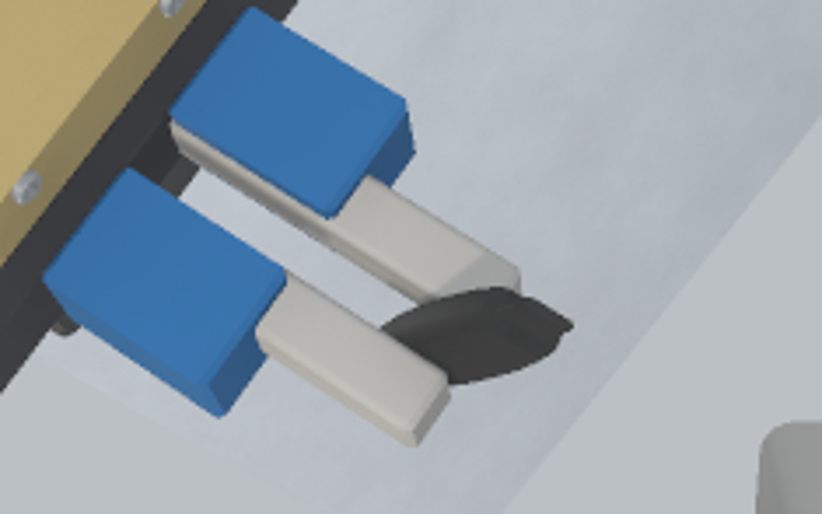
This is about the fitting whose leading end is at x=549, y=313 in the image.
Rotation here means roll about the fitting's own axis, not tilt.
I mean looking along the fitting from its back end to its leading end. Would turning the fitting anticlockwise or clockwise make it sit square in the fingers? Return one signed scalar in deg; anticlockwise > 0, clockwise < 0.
6
